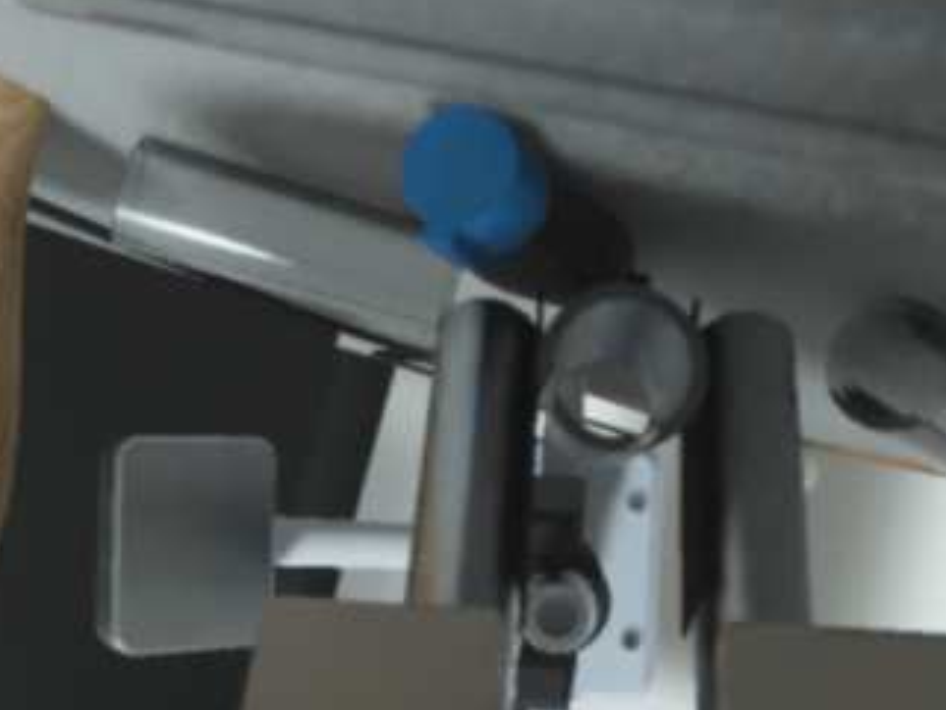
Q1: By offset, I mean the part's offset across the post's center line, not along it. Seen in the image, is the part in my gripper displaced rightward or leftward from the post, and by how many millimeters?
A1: Rightward, 6 mm
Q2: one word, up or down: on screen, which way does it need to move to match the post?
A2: down
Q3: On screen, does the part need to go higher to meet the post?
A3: No
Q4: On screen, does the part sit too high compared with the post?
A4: Yes
